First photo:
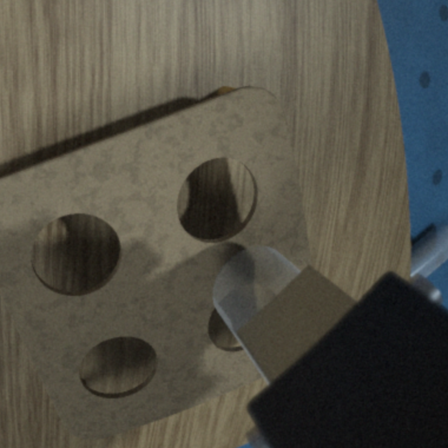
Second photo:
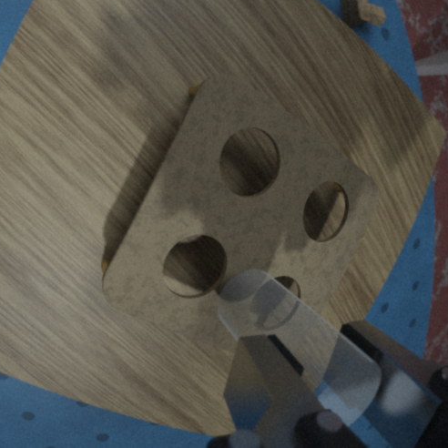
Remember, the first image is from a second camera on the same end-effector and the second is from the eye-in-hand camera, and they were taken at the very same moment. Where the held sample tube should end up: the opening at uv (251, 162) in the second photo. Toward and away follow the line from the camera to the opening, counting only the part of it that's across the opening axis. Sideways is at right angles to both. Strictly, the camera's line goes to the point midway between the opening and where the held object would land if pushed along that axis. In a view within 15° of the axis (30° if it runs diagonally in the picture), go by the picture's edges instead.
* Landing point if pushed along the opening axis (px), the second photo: (235, 287)
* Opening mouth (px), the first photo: (119, 368)
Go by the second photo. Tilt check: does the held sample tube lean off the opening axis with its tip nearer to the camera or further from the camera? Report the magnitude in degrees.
Nearer, 1.0°
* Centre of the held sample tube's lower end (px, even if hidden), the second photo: (245, 298)
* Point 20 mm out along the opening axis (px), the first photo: (133, 417)
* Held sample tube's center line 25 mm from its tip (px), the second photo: (285, 339)
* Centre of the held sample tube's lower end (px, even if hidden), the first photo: (249, 283)
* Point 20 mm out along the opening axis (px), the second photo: (284, 171)
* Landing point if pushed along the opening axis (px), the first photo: (236, 268)
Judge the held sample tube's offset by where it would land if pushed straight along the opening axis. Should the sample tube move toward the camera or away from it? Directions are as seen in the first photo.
away
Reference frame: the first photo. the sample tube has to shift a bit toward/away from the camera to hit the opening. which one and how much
away, 10 mm
